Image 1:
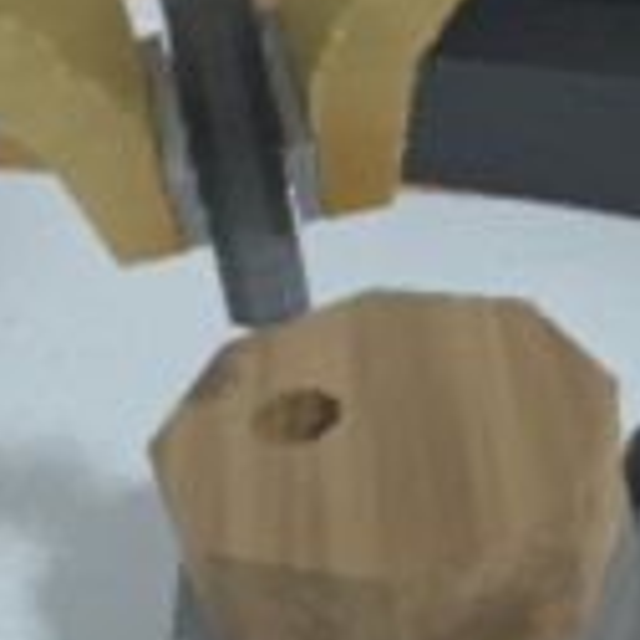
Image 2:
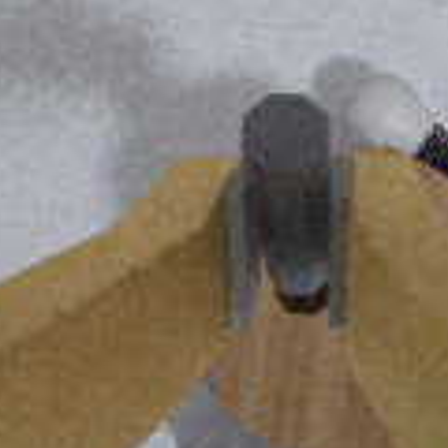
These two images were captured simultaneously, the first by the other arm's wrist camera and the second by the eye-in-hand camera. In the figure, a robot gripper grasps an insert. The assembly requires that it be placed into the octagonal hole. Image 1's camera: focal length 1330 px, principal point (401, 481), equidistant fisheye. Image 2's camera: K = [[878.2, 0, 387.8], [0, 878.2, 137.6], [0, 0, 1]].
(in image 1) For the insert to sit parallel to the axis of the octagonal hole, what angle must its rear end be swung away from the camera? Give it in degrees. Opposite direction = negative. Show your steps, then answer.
Leading end at (269, 308)
30 mm back along its center line: (219, 61)
If it were straight, that would be at (216, 69)
The difference has a component of 7.8 px away from the camera
At about 3.24 px/mm, that's 7.8 / 3.24 = 2.4 mm
Its rear end leans asin(2.4 / 30) = 5° that way, so its leading end points towards the camera
Answer: -5

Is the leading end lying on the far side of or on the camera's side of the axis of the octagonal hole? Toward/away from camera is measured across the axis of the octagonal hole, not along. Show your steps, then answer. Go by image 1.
Image 1: leading end at (269, 308), octagonal hole at (295, 416)
Image 2: leading end at (300, 264), octagonal hole at (306, 282)
Let g be the gap along the axis, d the offset away from image 1's camera, and s the offset to the right in image 1
s ≈ -0.2 mm
In image 1 it looks 12.8 mm out along the axis: 0.81 g + 0.58 d = 12.8
In image 2 it looks 3.0 mm out along the axis: 0.25 g + 0.95 d - 0.21 s = 3.0
Solving: g = 16.7 mm, d = -1.3 mm
Answer: Camera's side

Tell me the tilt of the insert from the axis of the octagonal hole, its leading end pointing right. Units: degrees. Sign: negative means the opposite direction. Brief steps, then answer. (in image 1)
Leading end at (269, 308)
30 mm back along its center line: (219, 61)
If it were straight, that would be at (216, 69)
The difference has a component of 4.7 px right
At about 9.47 px/mm, that's 4.7 / 9.47 = 0.5 mm
Its rear end leans asin(0.5 / 30) = 1° that way, so its leading end points left
Answer: -1
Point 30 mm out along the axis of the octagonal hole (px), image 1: (246, 202)
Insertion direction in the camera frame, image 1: [0.14, 0.76, 0.63]
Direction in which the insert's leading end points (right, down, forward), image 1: [0.14, 0.81, 0.57]
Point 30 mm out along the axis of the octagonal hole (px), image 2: (296, 231)
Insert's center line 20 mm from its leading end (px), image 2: (294, 214)
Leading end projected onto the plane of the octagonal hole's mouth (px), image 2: (305, 289)
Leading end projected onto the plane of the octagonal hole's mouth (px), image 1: (295, 422)

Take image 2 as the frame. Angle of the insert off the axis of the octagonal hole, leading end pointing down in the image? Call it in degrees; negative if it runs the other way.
5

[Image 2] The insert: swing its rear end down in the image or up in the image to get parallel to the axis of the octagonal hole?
Down

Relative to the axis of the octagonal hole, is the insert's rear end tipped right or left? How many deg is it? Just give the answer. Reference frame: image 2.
1 deg right
